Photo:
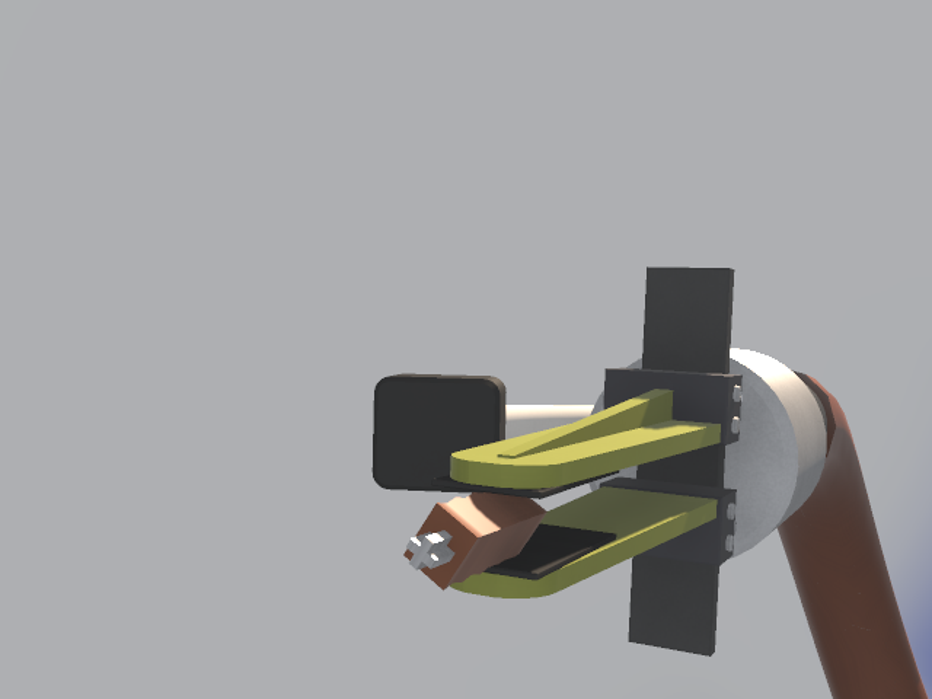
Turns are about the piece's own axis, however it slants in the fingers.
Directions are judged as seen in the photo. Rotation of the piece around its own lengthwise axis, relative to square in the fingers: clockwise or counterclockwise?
Clockwise
